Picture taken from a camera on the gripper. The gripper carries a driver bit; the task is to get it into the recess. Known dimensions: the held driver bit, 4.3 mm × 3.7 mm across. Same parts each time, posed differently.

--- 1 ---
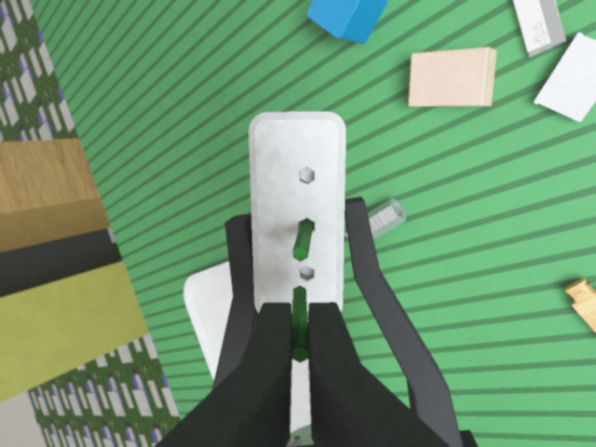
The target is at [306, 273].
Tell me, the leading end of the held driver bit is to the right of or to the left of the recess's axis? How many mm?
left, 1.2 mm
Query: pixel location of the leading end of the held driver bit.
[299, 292]
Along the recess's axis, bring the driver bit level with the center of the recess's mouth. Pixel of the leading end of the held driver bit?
[303, 270]

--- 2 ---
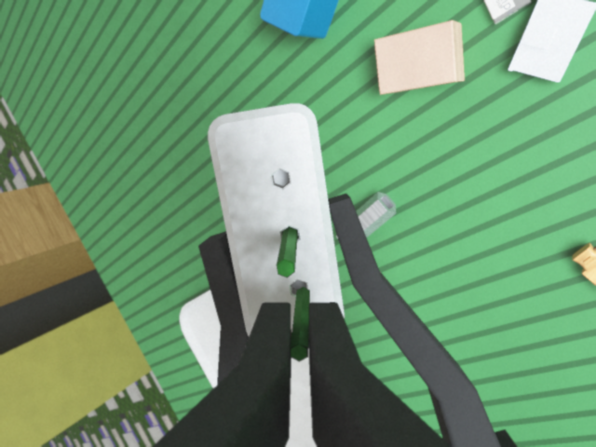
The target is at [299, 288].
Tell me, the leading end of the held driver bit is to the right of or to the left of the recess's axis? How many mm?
right, 1.2 mm
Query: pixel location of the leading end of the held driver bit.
[303, 293]
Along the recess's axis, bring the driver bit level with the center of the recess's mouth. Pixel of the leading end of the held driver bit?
[303, 292]

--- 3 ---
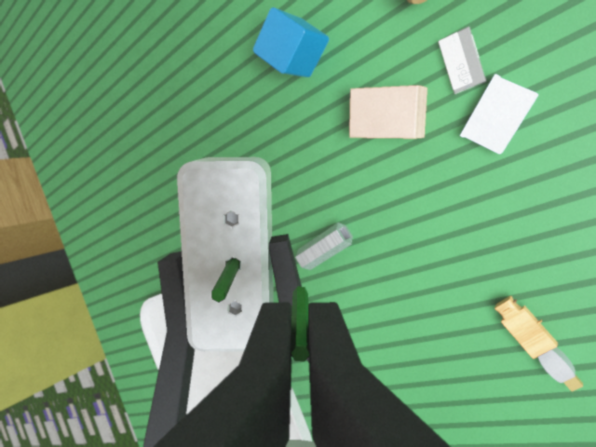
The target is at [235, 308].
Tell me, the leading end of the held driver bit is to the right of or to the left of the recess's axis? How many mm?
right, 18.6 mm
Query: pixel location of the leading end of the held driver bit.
[300, 292]
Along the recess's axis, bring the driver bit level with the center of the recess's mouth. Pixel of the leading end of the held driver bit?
[300, 265]

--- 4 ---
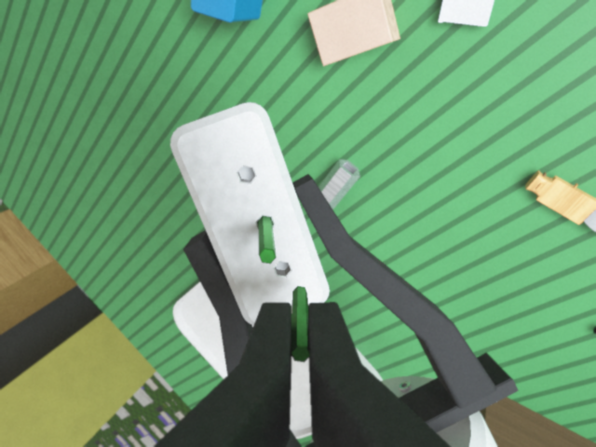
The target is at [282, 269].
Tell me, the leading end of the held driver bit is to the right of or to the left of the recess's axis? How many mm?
right, 3.7 mm
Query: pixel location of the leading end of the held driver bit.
[300, 292]
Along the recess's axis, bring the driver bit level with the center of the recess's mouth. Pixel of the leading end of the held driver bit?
[295, 272]

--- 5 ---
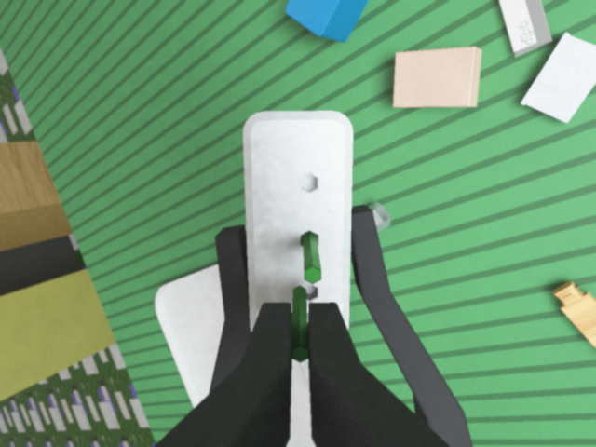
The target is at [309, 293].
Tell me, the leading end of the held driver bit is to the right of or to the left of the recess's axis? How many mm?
left, 2.8 mm
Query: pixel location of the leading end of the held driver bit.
[299, 292]
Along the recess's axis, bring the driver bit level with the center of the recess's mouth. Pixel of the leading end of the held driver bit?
[299, 289]

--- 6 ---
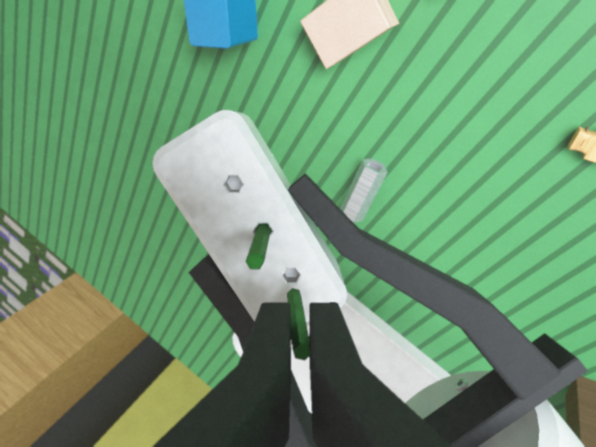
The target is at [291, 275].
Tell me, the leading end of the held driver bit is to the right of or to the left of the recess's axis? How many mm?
right, 0.7 mm
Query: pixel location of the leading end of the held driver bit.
[294, 294]
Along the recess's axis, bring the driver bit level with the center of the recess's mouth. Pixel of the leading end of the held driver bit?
[293, 286]

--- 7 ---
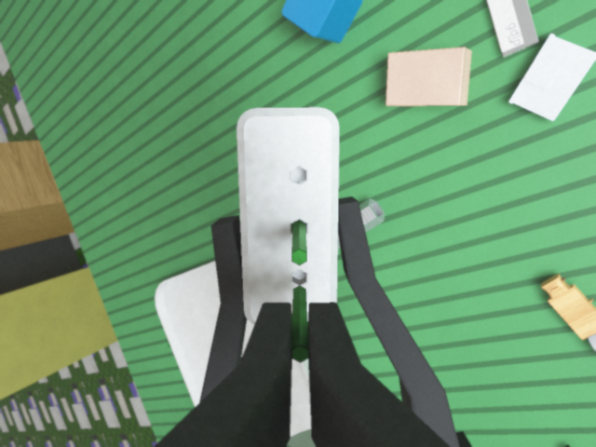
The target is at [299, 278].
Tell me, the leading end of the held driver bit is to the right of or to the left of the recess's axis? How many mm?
0.0 mm
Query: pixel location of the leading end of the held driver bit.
[299, 292]
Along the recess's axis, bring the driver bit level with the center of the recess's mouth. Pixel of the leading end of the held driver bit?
[299, 278]

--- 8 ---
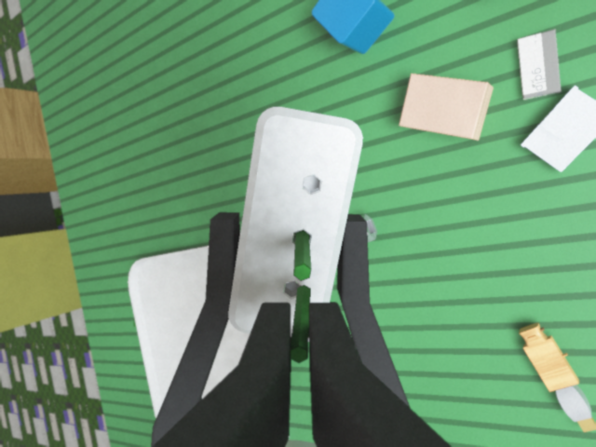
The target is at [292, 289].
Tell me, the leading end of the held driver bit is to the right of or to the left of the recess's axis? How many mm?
right, 3.3 mm
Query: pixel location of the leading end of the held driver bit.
[304, 291]
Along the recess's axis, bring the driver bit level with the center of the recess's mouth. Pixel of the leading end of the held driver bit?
[304, 285]
